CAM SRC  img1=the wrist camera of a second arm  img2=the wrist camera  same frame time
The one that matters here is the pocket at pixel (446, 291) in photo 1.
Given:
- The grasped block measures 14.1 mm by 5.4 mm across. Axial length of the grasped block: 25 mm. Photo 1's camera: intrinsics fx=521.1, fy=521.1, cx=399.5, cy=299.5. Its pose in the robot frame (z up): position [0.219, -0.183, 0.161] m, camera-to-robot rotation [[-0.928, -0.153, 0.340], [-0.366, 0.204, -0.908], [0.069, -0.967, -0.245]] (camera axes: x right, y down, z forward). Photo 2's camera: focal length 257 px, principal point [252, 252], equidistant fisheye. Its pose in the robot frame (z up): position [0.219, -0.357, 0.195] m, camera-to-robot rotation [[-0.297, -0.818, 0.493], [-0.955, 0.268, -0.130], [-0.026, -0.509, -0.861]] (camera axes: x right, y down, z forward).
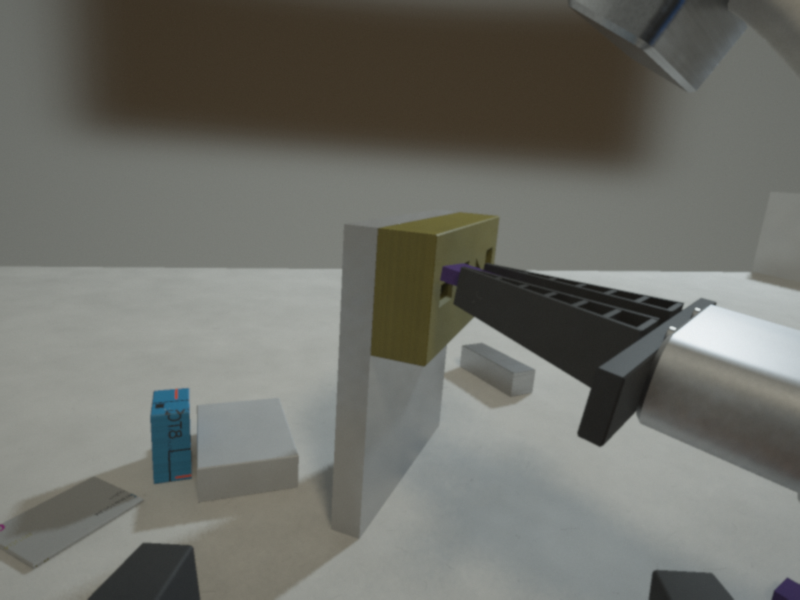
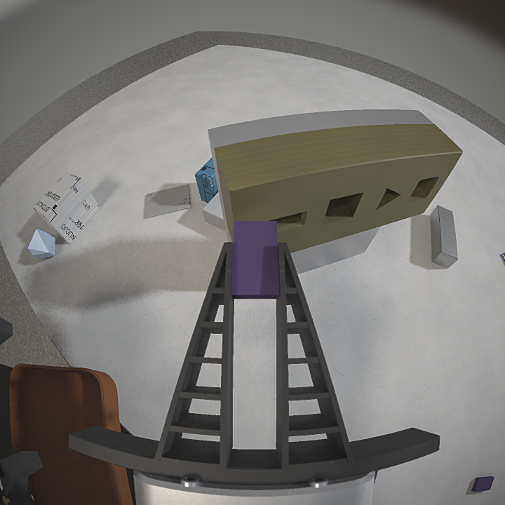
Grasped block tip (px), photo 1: [451, 271]
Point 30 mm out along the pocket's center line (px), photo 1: [519, 303]
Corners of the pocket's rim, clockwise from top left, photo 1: [441, 287], [452, 281], [450, 296], [440, 303]
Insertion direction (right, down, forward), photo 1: [-0.93, -0.15, 0.34]
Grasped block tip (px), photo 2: [255, 224]
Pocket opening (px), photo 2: [285, 223]
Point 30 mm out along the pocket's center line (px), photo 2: [316, 290]
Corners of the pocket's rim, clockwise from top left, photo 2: [267, 223], [303, 214], [301, 224], [267, 233]
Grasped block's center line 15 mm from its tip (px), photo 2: [255, 266]
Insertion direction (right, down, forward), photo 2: [-0.30, -0.82, 0.49]
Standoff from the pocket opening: 0.51 cm
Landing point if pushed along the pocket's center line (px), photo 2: [250, 213]
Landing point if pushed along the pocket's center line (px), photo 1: [438, 269]
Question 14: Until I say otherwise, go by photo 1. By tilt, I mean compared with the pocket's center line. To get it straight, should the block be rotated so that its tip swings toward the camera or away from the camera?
Toward the camera
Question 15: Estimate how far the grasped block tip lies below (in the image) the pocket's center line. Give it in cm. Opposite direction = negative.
-0.83
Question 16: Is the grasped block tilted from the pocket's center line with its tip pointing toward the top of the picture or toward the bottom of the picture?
Up
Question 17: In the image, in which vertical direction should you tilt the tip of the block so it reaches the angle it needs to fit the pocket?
Down
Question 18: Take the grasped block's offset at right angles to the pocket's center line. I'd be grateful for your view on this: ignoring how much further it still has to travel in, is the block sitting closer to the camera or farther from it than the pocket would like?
closer
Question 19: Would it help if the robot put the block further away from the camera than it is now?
Yes
